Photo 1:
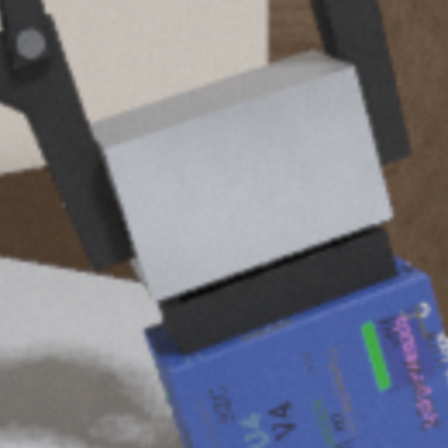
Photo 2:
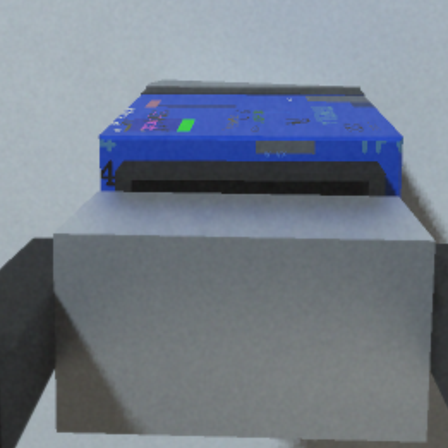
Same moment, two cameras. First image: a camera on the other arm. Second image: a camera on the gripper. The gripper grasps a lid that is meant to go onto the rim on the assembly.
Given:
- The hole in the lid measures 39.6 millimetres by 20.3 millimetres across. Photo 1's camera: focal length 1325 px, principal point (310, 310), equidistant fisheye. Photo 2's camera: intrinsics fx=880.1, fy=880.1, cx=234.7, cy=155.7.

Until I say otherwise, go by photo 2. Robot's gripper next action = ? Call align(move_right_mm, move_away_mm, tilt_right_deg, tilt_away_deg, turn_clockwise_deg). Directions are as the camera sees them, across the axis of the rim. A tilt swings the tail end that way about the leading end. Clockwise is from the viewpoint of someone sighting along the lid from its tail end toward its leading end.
align(0.3, -5.0, 1, 3, -1)
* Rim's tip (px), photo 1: (265, 257)
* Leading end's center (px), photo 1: (257, 242)
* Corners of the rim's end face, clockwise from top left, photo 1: (149, 283), (351, 209), (386, 230), (169, 310)
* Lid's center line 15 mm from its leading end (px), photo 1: (234, 163)
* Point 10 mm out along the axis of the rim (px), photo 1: (248, 203)
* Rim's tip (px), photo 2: (249, 238)
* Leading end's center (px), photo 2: (246, 274)
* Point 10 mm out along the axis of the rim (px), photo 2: (248, 259)
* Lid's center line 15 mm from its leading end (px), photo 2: (243, 305)
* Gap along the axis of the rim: 1.6 mm
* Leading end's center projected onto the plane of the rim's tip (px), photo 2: (246, 270)
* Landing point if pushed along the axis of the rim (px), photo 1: (260, 250)
